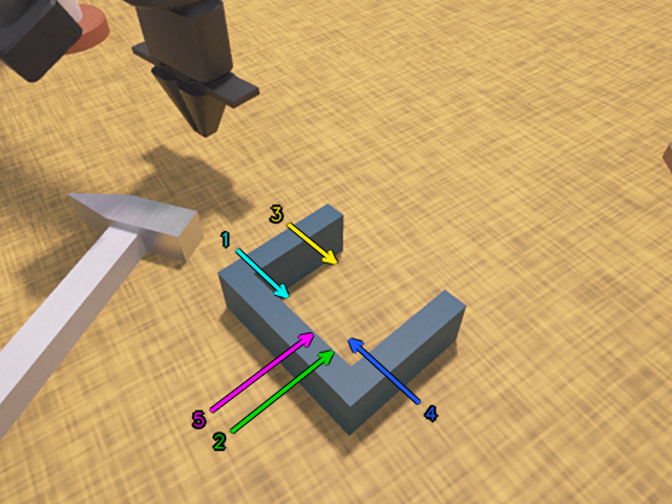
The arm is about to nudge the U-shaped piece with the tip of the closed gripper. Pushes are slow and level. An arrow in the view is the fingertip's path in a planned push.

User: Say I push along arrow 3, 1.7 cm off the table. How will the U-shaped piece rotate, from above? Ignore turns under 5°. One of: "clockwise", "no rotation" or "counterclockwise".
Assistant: clockwise
